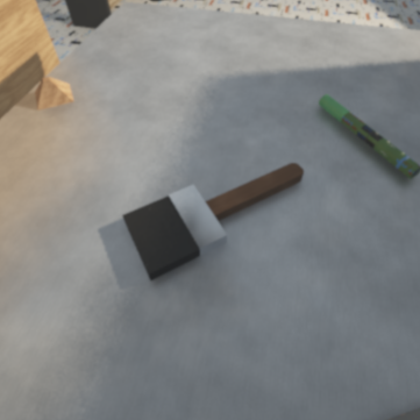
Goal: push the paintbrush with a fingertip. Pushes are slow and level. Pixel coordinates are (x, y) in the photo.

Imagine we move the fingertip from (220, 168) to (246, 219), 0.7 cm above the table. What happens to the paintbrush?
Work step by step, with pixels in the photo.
In the photo, it goes mostly down.
The center of mass is at (204, 214).
The push's line passes right of the center of mass.
Pushing down, right of the center of mass, turns it clockwise.
Answer: It slides, and turns clockwise by about 30° (seen from above).
